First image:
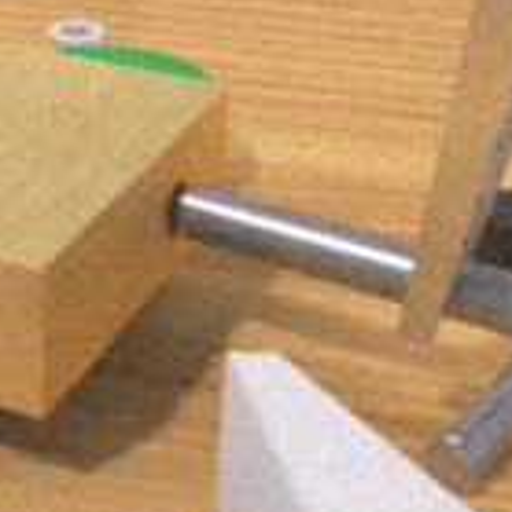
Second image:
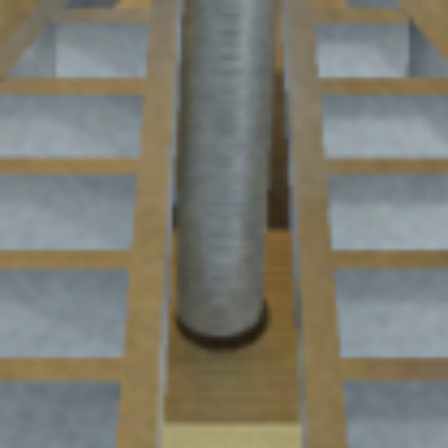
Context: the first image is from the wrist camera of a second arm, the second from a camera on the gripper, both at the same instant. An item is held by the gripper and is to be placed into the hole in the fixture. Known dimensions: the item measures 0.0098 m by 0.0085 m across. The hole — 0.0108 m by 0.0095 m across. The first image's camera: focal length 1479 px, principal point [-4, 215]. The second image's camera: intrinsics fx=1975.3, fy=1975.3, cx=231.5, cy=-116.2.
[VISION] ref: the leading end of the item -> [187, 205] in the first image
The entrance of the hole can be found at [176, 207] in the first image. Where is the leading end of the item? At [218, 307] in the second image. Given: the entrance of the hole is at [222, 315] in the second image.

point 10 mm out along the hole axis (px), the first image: [233, 221]
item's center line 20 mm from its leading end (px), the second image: [224, 145]
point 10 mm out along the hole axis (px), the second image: [222, 241]
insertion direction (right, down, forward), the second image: [0.00, 0.83, 0.56]
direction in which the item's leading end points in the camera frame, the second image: [-0.03, 0.85, 0.52]
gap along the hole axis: 2 mm
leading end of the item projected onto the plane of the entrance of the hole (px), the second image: [218, 320]
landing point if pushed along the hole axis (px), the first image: [177, 203]

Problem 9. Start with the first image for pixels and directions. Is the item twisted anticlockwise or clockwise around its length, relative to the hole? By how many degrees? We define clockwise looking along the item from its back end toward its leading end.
0°

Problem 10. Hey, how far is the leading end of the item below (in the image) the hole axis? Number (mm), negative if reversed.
-1

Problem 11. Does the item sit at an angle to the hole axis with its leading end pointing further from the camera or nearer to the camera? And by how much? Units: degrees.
0°
